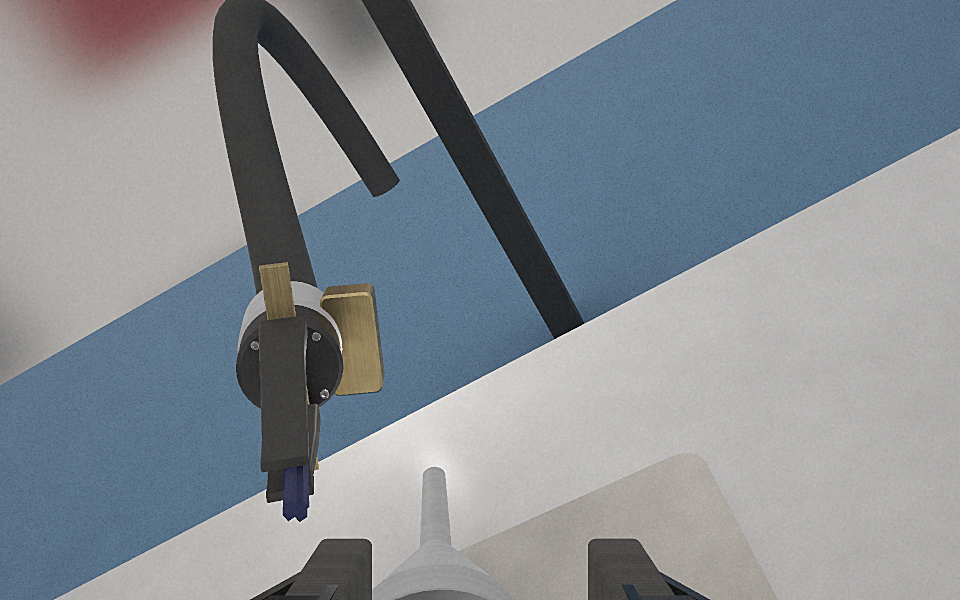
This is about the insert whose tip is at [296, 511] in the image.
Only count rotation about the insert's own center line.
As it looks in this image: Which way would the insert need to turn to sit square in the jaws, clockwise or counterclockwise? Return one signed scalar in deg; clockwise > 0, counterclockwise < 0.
+27.1

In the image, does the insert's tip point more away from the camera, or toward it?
Toward

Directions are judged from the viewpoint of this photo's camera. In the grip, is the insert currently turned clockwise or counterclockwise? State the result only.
Counterclockwise
